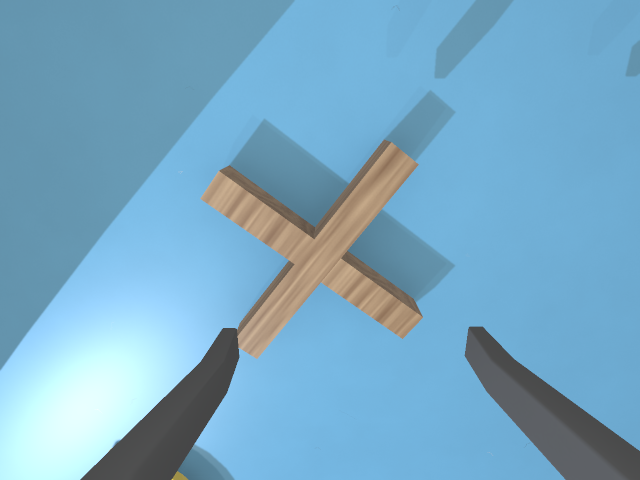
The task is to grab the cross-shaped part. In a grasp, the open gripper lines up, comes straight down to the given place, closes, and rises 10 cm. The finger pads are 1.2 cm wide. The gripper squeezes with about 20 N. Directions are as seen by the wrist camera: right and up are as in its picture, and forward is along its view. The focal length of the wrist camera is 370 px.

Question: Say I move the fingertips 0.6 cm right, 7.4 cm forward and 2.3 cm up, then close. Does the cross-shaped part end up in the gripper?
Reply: Yes.

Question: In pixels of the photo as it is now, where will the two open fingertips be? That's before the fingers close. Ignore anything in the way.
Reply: (279, 261) and (422, 260)

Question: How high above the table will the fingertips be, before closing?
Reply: 0.9 cm

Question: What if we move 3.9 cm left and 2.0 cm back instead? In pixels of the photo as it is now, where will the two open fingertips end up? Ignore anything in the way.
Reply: (84, 363) and (355, 361)

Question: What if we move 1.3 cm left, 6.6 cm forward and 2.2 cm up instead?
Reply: (241, 265) and (391, 264)
